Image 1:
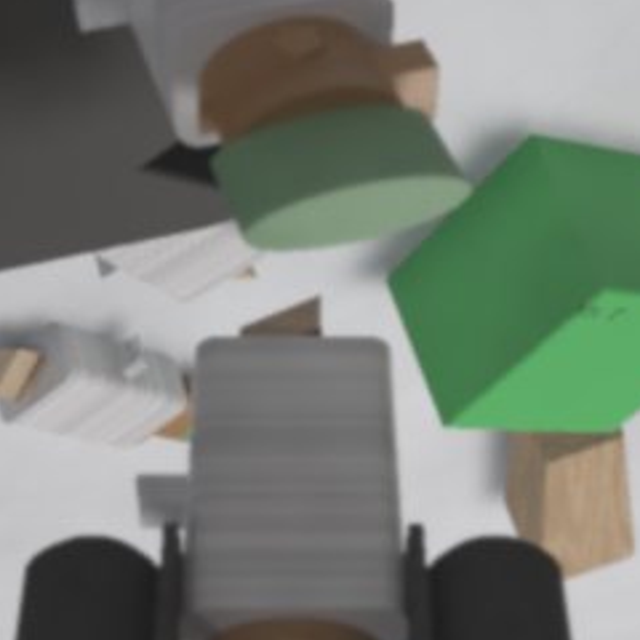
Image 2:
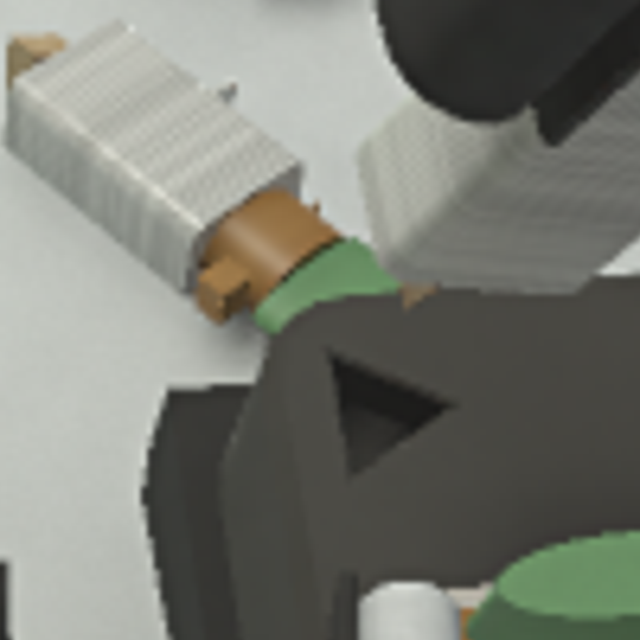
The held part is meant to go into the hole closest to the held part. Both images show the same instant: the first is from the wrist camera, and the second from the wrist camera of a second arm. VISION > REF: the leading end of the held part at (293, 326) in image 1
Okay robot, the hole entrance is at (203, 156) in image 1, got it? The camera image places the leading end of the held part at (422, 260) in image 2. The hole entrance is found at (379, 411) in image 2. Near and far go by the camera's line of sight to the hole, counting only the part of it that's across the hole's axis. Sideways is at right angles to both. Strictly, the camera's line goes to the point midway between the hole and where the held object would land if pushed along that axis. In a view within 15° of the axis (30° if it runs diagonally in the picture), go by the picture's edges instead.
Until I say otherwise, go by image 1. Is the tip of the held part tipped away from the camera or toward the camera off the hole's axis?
away
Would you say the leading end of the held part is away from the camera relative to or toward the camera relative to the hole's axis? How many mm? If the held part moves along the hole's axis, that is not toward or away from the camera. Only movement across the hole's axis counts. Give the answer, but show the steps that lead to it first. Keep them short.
Image 1: tip at (293, 326), hole at (203, 156)
Image 2: tip at (422, 260), hole at (379, 411)
Let g be the gap along the axis, d the offset away from image 1's camera, and s the offset to the right in image 1
s ≈ 1.7 mm
In image 1 it looks 20.3 mm out along the axis: 0.66 g + 0.75 d - 0.01 s = 20.3
In image 2 it looks -2.7 mm across the axis (right is positive): -0.78 d - 0.63 s = -2.7
Solving: g = 28.4 mm, d = 2.1 mm
Answer: away, 2.1 mm
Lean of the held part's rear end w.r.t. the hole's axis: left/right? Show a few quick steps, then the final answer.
Tip at (293, 326)
30 mm back along its center line: (293, 556)
If it were straight, that would be at (389, 545)
The difference has a component of 92.6 px left
At about 10.66 px/mm, that's 92.6 / 10.66 = 8.7 mm
Its rear end leans asin(8.7 / 30) = 17° that way, so its tip points right
Answer: left
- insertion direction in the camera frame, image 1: [-0.30, -0.70, 0.65]
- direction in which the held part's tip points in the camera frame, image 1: [0.00, -0.73, 0.69]
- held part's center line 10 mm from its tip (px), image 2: (484, 203)
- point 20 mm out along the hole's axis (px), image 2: (428, 318)
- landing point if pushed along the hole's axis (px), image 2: (354, 397)
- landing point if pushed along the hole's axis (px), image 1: (221, 163)
